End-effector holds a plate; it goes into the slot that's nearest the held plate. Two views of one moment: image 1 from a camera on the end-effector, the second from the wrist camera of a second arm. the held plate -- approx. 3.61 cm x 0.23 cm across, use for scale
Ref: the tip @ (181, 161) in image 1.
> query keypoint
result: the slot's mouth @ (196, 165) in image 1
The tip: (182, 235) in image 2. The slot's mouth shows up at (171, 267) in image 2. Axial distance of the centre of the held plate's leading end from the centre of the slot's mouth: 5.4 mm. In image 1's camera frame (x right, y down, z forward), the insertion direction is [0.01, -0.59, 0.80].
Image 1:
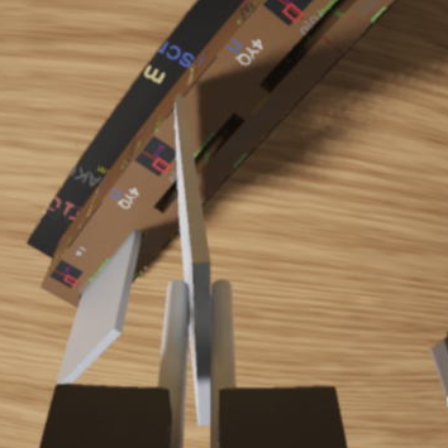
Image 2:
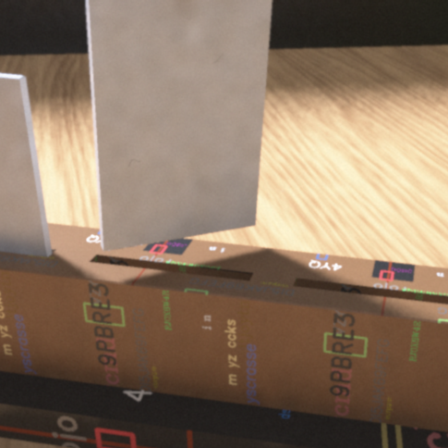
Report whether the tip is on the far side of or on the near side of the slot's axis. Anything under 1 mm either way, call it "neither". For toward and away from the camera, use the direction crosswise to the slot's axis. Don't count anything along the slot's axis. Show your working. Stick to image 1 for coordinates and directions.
Image 1: tip at (181, 161), slot at (196, 165)
Image 2: tip at (182, 235), slot at (171, 267)
Let g be the gap along the axis, d the offset away from image 1's camera, and s the offset to the right in image 1
s ≈ -4.2 mm
In image 1 it looks -1.0 mm out along the axis: 0.45 g + 0.89 d + 0.03 s = -1.0
In image 2 it looks 7.1 mm out along the axis: 0.88 g - 0.09 d - 0.47 s = 7.1
Solving: g = 5.4 mm, d = -3.7 mm
So: Near side
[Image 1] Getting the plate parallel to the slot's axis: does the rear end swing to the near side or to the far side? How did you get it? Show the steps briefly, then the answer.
If it were straight, the plate would be seen about 27° from end-on
It's seen about 25° from end-on
Its rear end leans 27 - 25 = 2° to the near side, so its tip points to the far side
So: Far side
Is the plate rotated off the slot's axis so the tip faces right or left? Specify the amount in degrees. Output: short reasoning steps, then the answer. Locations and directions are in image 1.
Tip at (181, 161)
50 mm back along its center line: (194, 282)
If it were straight, that would be at (165, 287)
The difference has a component of 28.5 px right
At about 5.67 px/mm, that's 28.5 / 5.67 = 5.0 mm
Its rear end leans asin(5.0 / 50) = 6° that way, so its tip points left
So: 6 degrees left
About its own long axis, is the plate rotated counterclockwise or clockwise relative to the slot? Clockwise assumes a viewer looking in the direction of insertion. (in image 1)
Counterclockwise
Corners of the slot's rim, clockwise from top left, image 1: (234, 112), (245, 120), (163, 213), (152, 207)
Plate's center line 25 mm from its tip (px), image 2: (182, 135)
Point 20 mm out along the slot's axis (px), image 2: (166, 185)
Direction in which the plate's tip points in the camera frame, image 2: [-0.12, 0.84, 0.52]
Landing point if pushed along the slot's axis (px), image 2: (183, 256)
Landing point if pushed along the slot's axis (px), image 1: (182, 152)
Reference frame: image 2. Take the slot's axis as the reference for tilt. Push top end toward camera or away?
away
